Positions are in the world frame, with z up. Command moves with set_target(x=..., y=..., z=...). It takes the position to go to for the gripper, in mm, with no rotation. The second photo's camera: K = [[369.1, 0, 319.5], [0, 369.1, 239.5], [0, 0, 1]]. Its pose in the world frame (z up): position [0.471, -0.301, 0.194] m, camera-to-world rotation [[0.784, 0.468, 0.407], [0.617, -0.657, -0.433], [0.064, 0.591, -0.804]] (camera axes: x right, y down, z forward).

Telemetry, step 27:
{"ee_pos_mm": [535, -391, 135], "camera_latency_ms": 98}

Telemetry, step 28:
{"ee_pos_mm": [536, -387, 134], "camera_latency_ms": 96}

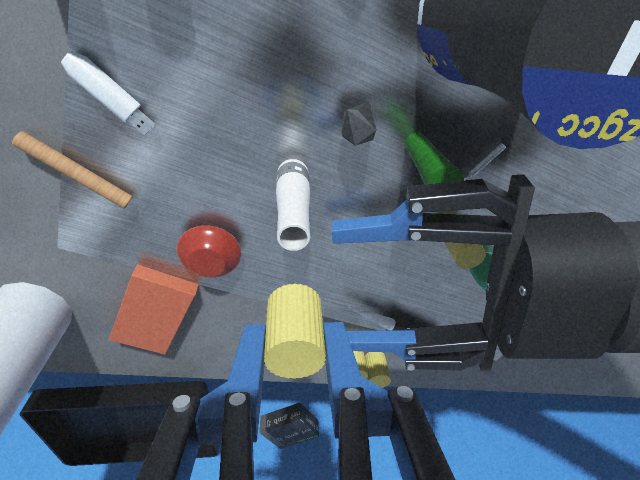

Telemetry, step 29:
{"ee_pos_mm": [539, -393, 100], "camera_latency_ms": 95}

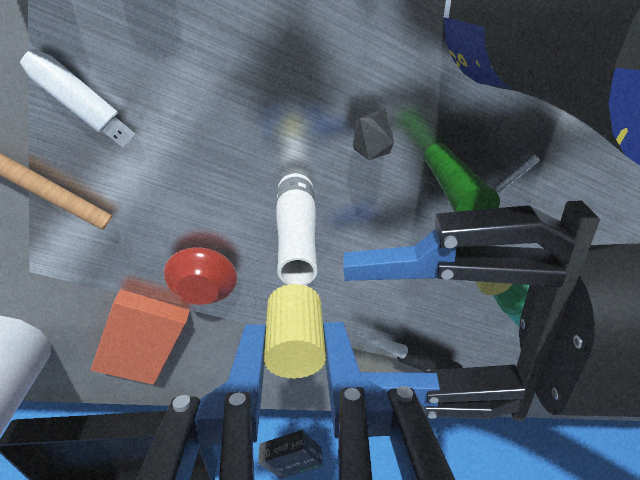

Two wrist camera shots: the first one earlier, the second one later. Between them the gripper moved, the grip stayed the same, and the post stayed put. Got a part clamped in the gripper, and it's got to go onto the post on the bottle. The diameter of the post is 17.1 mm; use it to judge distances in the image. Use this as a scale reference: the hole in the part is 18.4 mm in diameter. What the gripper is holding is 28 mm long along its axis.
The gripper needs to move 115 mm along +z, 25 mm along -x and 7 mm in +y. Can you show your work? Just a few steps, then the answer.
Now at [539, -393, 100]
Move by [-25, 7, 115]
x: 539 - 25 = 514
y: -393 + 7 = -386
z: 100 + 115 = 215
So: set_target(x=514, y=-386, z=215)
